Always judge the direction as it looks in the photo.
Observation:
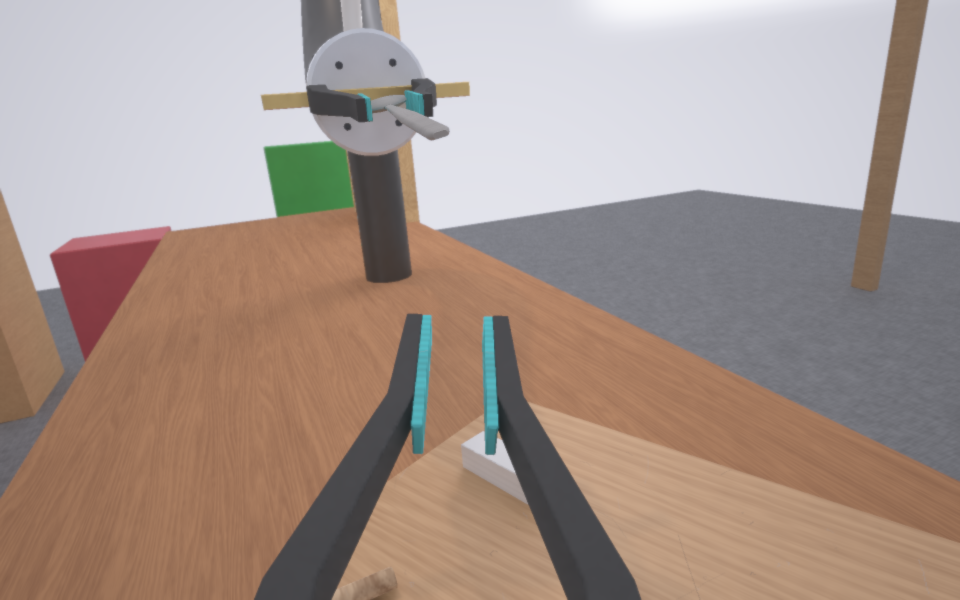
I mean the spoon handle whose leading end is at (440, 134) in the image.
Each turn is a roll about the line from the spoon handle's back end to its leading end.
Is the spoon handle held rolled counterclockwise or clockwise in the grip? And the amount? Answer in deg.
12° counterclockwise
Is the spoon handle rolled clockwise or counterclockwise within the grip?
Counterclockwise
